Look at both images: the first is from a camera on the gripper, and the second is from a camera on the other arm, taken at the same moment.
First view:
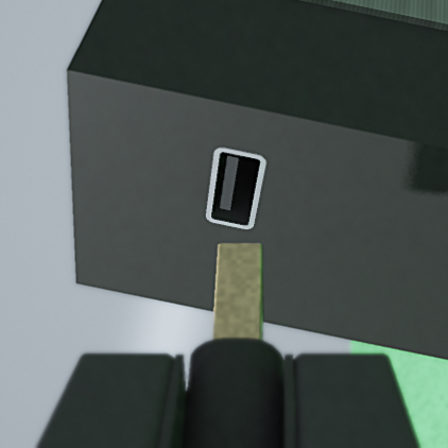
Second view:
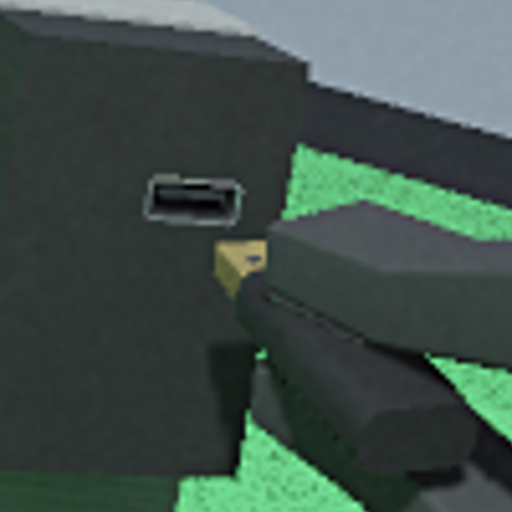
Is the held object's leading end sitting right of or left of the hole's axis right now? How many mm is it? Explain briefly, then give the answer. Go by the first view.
Tip at [242, 277], hole at [234, 190]
Gap along the axis ≈ 15.4 mm
Pushed straight in, it lands at [264, 174]
Its miss has a component of 25.3 px right
Scale that way ≈ 8.34 px/mm
Offset = 25.3 / 8.34 = 3.0 mm
Answer: 3.0 mm right
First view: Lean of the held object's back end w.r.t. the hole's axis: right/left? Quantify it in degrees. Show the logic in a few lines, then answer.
Tip at [242, 277]
10 mm back along its center line: [239, 360]
If it were straight, that would be at [224, 359]
The difference has a component of 14.4 px right
At about 10.26 px/mm, that's 14.4 / 10.26 = 1.4 mm
Its back end leans asin(1.4 / 10) = 8° that way, so its tip points left
Answer: 8 degrees right
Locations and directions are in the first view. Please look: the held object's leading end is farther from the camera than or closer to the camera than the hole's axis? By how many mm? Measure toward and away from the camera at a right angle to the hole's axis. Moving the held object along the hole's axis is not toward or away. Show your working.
The first view: tip at [242, 277], hole at [234, 190]
The second view: tip at [256, 256], hole at [193, 201]
Let g be the gap along the axis, d the offset away from the first view's camera, and s the offset to the right in the first view
s ≈ 3.0 mm
In the first view it looks 8.8 mm out along the axis: 0.75 g + 0.67 d - 0.01 s = 8.8
In the second view it looks 10.9 mm out along the axis: 0.42 g - 0.81 d + 0.4 s = 10.9
Solving: g = 15.4 mm, d = -4.0 mm
Answer: 4.0 mm closer
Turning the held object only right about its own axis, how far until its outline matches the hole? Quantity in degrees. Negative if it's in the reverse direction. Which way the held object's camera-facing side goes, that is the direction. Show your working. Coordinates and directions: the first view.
Across its tip, its midline runs from [220, 277] to [263, 277]
Matched to the hole, that would run from [220, 275] to [263, 279]
So it's rolled about 8° left
Answer: 8
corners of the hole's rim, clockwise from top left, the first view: [220, 150], [261, 159], [248, 226], [210, 218]
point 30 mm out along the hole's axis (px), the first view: [179, 414]
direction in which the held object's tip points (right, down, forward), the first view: [0.00, -0.71, 0.70]
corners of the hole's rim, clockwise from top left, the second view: [154, 180], [238, 187], [232, 222], [148, 215]
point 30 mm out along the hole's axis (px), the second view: [276, 261]
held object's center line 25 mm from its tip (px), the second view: [330, 338]
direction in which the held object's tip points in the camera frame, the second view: [-0.32, -0.36, 0.88]
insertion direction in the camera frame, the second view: [-0.33, -0.23, 0.92]
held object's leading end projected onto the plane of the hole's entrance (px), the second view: [215, 226]
